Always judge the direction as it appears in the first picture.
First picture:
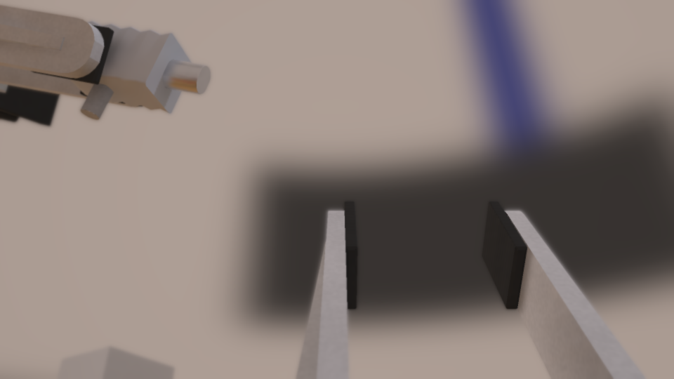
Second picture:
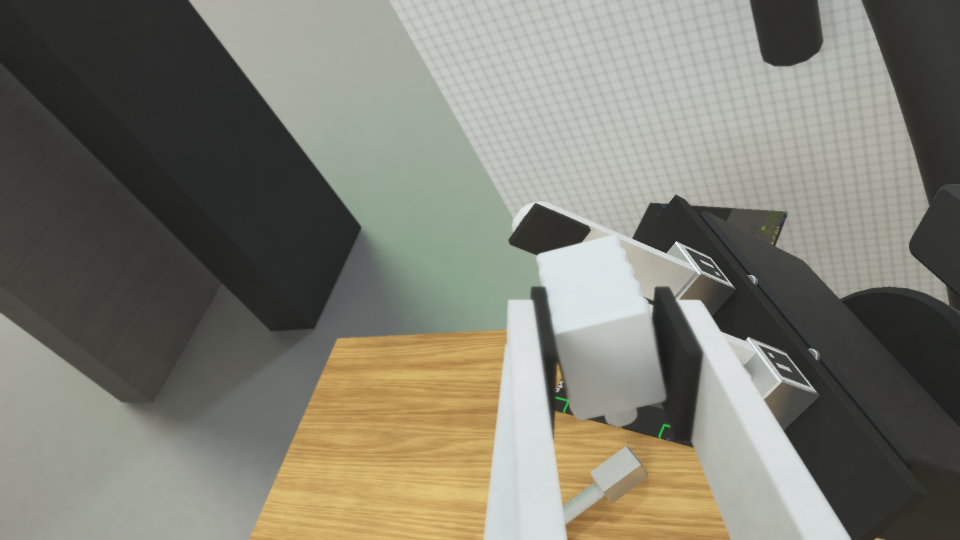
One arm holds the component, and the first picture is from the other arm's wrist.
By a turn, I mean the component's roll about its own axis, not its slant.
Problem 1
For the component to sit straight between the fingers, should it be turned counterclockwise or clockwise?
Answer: counterclockwise
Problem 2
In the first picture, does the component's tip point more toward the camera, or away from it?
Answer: toward
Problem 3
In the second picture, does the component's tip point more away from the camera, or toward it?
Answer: away
